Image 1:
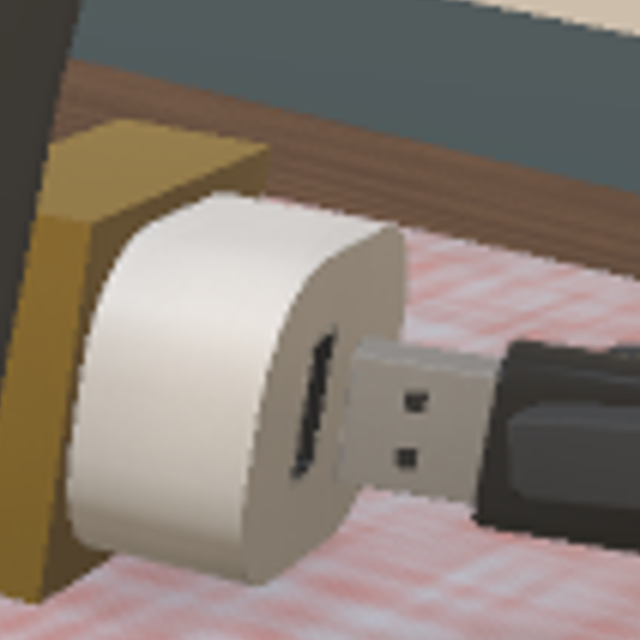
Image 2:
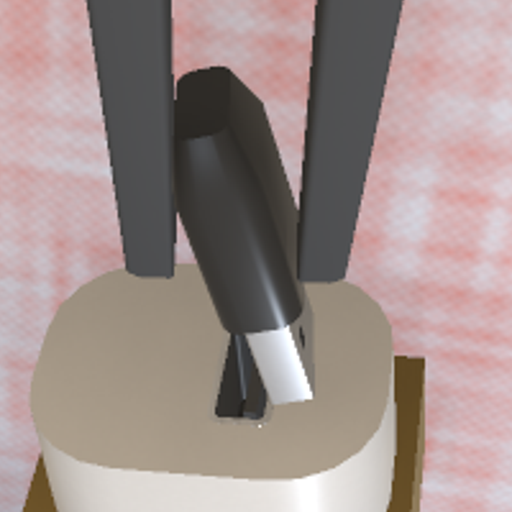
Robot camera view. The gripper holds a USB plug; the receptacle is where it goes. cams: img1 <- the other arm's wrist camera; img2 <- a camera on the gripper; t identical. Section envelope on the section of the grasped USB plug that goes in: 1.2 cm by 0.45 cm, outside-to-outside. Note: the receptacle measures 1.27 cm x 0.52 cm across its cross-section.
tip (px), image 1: (348, 409)
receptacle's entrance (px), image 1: (313, 405)
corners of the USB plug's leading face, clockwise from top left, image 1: (362, 335), (342, 462), (333, 483), (353, 354)
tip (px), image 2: (293, 359)
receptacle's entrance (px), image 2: (247, 372)
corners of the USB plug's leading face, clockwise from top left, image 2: (272, 320), (313, 313), (315, 400), (271, 406)
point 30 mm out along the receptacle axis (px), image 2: (223, 158)
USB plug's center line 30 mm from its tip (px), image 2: (214, 138)
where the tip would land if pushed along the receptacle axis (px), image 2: (295, 389)
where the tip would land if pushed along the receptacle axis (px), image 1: (296, 398)

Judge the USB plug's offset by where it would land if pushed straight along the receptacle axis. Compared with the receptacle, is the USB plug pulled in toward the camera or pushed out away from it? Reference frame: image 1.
Pulled in

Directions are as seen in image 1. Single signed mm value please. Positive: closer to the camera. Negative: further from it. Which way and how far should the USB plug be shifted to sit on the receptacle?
-5.7

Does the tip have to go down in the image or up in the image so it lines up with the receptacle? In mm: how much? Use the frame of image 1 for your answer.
down, 0.3 mm

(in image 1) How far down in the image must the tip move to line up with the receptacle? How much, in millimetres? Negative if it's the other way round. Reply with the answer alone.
0.3

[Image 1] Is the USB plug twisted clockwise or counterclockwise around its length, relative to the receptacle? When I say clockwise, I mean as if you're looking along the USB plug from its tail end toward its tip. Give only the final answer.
counterclockwise

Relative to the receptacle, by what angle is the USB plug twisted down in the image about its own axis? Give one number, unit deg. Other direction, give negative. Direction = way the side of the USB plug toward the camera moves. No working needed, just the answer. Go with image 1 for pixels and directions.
8

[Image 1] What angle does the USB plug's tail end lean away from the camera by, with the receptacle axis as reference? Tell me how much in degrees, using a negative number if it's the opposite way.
10

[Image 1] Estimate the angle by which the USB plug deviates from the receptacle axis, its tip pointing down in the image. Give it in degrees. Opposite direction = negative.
3

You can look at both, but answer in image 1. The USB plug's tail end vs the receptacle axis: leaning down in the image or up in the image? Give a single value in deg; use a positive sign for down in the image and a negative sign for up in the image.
-3
